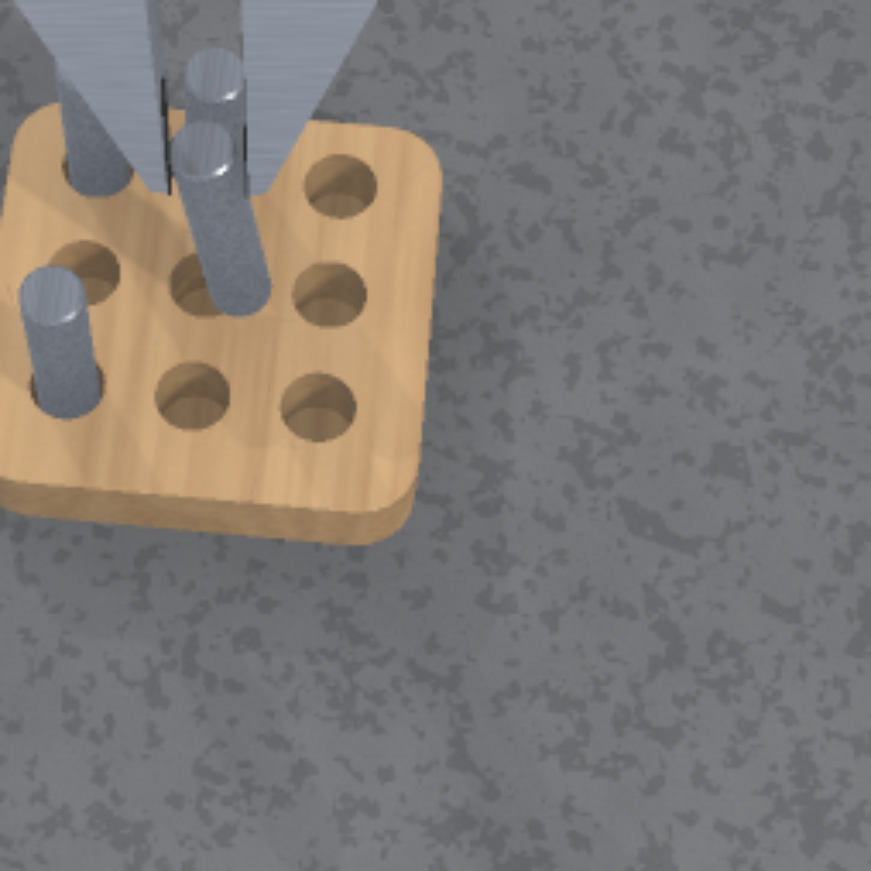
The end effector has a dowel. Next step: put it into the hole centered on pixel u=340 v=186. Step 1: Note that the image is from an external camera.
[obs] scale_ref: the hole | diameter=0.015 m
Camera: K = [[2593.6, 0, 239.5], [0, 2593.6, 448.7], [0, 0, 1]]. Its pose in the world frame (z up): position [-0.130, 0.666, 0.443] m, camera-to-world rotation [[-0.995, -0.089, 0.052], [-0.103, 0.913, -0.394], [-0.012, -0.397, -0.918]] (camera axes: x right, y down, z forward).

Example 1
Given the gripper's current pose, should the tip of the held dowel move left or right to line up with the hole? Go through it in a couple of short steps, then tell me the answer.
Tip at (241, 290), hole at (340, 186)
Gap along the axis ≈ 5.6 mm
Pushed straight in, it lands at (241, 303)
Its miss has a component of 97.3 px left
Scale that way ≈ 4.97 px/mm
Offset = 97.3 / 4.97 = 19.6 mm
=> right

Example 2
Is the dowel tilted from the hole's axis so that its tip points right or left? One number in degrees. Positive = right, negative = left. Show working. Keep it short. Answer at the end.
Tip at (241, 290)
50 mm back along its center line: (206, 165)
If it were straight, that would be at (237, 164)
The difference has a component of 31.5 px left
At about 5.56 px/mm, that's 31.5 / 5.56 = 5.7 mm
Its upper end leans asin(5.7 / 50) = 7° that way, so its tip points right
=> 7

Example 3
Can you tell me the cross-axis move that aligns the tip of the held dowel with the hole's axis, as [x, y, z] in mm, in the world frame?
[-17.3, -28.3, 0.0]

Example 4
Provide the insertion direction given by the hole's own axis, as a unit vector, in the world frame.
[0.00, 0.00, -1.00]

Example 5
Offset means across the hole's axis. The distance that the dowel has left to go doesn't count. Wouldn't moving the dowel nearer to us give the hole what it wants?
No

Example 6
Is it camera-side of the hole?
Yes.

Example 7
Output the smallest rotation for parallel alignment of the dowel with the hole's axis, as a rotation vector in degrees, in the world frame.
[1, -6, 0]

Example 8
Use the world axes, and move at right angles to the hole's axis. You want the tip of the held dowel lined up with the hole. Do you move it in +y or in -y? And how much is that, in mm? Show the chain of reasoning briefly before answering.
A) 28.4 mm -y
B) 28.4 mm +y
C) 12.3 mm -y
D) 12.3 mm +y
Move right ≈ 19.6 mm, along [-1.00, -0.08, 0.00]
Move away from the camera ≈ 26.8 mm, along [0.08, -1.00, 0.00]
y: 19.6 × -0.08 + 26.8 × -1.0 = -28.4 mm
=> A
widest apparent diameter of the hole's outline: 73 px
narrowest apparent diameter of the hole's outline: 64 px
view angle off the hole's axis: 29°
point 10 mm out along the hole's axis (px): (341, 161)
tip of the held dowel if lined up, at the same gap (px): (341, 172)
